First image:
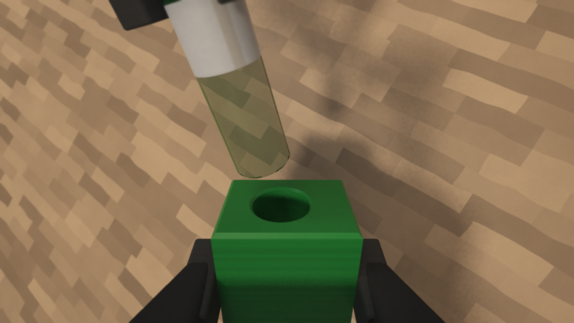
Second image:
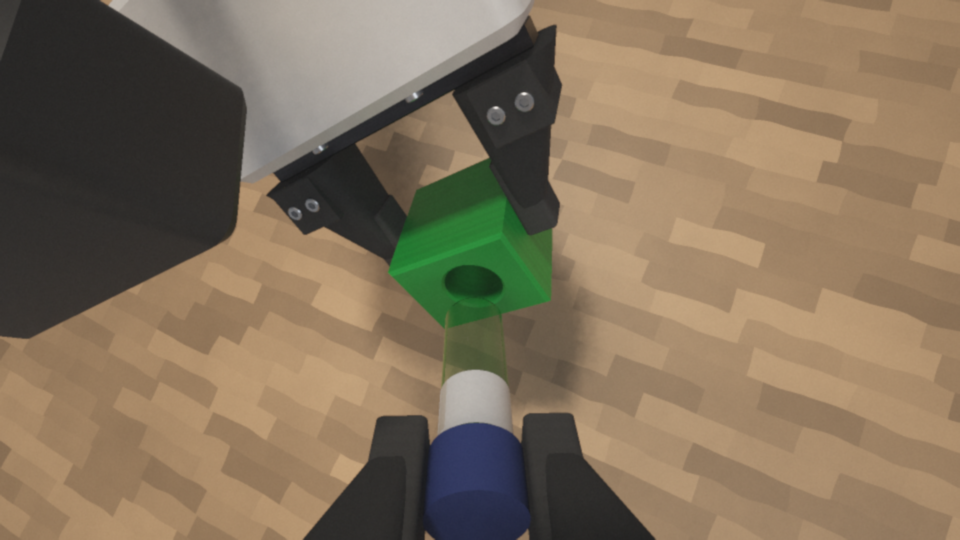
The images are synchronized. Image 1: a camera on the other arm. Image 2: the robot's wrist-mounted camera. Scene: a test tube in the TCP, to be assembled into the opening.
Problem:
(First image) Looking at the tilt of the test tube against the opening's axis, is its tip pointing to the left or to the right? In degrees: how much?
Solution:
15° right
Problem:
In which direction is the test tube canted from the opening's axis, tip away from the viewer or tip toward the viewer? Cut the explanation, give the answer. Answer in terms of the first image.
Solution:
Away
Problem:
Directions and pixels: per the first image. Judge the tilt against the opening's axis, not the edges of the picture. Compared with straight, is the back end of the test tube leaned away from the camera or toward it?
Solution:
Toward the camera
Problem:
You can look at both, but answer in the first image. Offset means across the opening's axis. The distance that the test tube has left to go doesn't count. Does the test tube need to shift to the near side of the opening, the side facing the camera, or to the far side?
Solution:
far
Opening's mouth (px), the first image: x=281, y=202
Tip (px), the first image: x=263, y=162
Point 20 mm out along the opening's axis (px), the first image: x=280, y=146
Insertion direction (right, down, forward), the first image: [0.00, 0.90, 0.43]
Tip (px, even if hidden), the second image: x=474, y=318
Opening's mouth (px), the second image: x=473, y=287
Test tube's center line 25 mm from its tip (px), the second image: x=474, y=382
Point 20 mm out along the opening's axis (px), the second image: x=464, y=338
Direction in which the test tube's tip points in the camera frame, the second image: [-0.02, -0.54, 0.84]
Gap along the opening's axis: 16.3 mm
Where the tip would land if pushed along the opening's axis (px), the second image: x=480, y=276
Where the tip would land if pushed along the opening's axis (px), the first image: x=265, y=208
